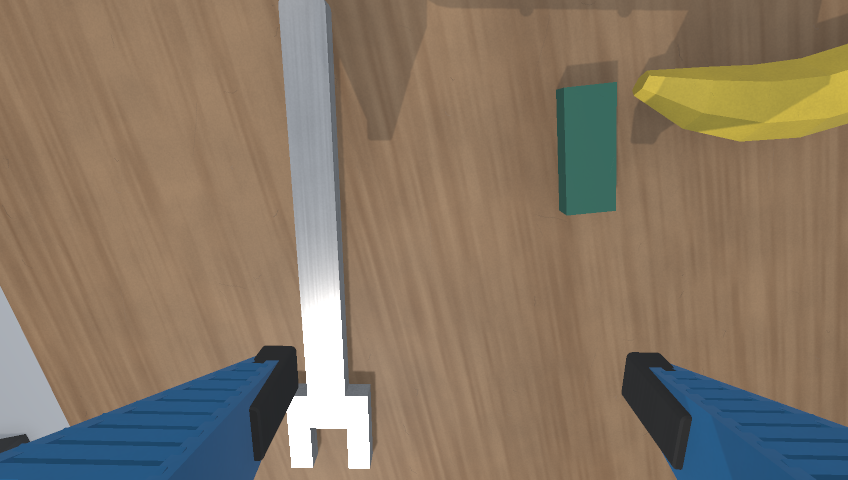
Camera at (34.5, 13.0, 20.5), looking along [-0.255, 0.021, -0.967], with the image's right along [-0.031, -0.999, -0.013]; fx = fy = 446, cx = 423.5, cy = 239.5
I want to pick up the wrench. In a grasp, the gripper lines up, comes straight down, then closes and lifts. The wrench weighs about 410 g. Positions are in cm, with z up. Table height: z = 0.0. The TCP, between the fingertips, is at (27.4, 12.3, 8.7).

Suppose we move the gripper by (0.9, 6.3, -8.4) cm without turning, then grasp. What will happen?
It's held firmly, and lifts cleanly.

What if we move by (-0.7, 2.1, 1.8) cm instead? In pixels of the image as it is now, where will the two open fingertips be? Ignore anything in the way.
(203, 430) and (569, 437)

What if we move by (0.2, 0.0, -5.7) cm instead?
(336, 291) and (566, 295)
